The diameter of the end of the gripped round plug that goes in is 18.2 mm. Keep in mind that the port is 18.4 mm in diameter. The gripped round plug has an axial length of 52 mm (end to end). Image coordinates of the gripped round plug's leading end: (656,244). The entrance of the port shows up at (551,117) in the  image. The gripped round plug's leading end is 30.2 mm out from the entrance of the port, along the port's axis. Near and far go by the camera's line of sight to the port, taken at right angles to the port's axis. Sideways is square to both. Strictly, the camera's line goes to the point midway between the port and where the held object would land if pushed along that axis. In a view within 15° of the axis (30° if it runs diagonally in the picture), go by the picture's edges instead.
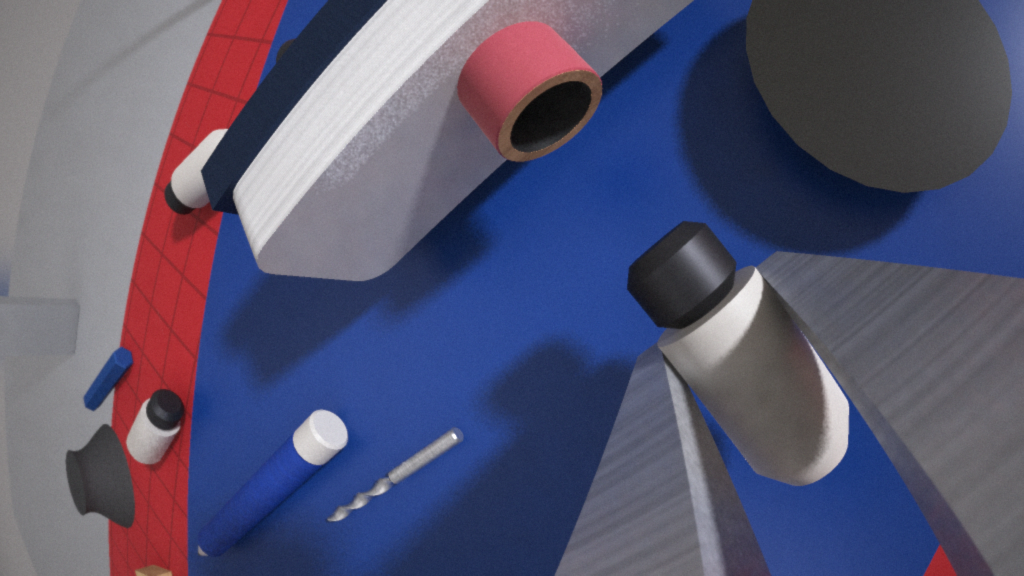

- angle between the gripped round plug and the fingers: 67°
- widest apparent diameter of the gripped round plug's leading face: 71 px
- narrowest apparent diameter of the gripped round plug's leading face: 3 px
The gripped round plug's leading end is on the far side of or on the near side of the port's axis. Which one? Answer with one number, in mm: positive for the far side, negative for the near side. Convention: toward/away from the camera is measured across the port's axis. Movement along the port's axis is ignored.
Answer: 3.9
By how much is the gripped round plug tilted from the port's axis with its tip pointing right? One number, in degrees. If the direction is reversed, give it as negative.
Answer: -2
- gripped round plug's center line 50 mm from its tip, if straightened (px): (816,480)
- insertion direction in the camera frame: [-0.52, -0.80, 0.29]
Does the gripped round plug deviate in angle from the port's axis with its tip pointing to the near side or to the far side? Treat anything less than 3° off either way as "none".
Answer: near side
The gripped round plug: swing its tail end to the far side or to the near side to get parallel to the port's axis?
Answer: near side
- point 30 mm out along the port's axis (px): (650,240)
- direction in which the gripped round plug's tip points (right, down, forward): [-0.64, -0.77, 0.07]
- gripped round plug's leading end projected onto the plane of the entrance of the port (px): (560,124)
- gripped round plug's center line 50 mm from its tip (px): (810,450)
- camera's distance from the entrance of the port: 10.0 cm
